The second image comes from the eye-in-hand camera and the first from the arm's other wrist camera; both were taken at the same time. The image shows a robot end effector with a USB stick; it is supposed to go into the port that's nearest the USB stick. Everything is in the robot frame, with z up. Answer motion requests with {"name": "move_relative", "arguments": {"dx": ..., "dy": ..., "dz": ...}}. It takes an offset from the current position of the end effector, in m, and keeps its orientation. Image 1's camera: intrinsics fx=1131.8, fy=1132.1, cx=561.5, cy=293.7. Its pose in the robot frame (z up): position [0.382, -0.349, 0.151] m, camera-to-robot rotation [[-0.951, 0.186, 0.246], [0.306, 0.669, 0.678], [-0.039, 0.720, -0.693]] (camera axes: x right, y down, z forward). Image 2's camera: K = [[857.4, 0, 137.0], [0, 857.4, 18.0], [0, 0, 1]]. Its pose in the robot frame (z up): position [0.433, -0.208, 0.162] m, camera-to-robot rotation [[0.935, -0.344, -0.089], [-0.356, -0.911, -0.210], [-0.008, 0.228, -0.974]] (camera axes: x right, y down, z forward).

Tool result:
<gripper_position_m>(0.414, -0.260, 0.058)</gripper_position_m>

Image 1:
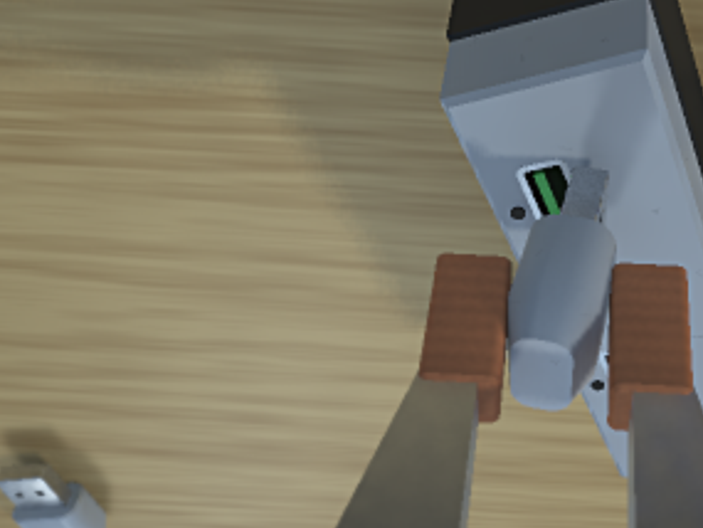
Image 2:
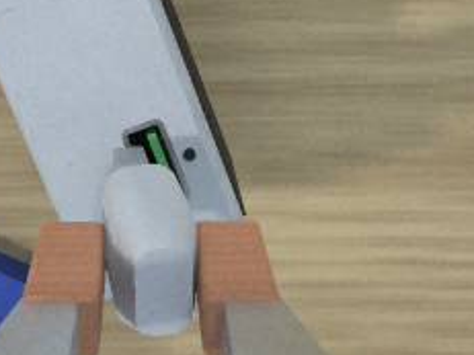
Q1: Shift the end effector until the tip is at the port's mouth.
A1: {"name": "move_relative", "arguments": {"dx": 0.005, "dy": 0.000, "dz": -0.002}}
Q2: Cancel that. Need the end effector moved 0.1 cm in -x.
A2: {"name": "move_relative", "arguments": {"dx": -0.001, "dy": 0.000, "dz": 0.000}}
